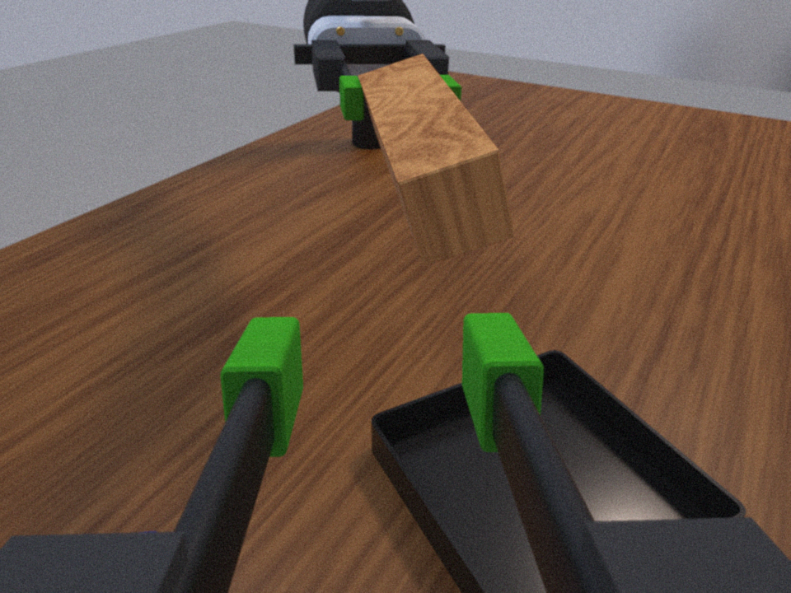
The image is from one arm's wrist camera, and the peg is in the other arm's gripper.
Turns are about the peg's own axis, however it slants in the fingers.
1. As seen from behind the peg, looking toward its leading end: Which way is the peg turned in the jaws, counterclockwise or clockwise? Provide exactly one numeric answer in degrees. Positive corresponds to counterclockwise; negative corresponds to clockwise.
-18
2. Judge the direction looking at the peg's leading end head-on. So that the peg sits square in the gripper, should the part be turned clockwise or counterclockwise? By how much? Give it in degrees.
Clockwise, 18°
